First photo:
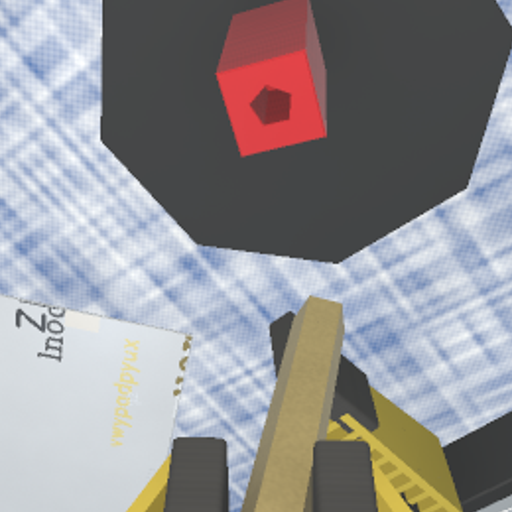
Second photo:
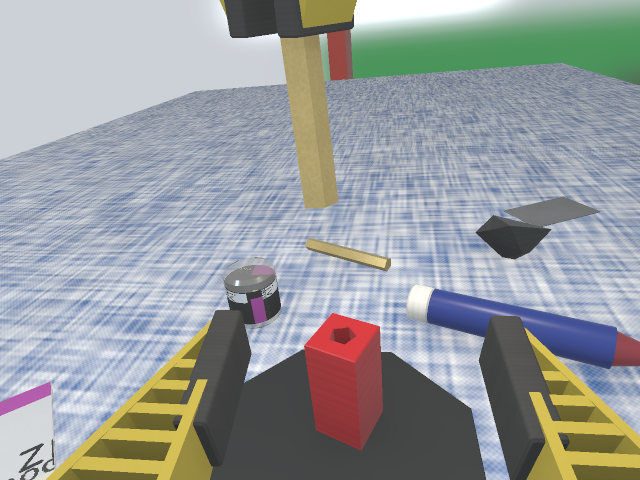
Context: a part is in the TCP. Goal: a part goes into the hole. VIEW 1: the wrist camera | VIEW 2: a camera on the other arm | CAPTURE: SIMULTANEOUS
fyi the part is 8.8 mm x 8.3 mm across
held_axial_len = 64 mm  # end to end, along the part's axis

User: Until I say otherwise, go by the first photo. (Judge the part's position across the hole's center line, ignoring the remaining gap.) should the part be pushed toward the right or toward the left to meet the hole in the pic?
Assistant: toward the left

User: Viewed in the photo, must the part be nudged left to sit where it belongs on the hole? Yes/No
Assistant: Yes

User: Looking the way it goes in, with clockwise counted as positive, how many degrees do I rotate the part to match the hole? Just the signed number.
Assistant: +11.2

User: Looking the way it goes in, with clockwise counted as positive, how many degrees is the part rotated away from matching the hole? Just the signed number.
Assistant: -11.2

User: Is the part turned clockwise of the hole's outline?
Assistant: No.

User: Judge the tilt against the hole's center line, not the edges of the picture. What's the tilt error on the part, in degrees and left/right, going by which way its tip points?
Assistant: 7.1° right

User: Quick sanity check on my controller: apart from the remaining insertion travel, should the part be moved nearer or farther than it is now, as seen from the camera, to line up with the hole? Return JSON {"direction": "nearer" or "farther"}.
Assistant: {"direction": "nearer"}

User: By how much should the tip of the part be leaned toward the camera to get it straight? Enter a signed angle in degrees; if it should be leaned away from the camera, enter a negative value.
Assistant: 3.7°

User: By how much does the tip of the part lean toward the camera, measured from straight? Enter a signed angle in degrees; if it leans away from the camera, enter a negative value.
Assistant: -3.7°
